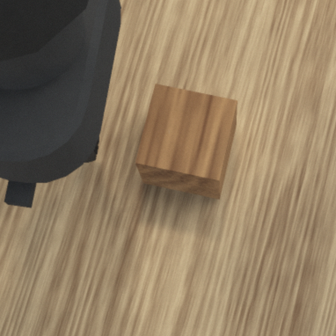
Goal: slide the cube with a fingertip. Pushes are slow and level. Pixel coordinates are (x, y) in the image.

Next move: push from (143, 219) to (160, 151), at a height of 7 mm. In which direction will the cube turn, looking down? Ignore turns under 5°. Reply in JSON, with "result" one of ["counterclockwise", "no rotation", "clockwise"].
{"result": "clockwise"}
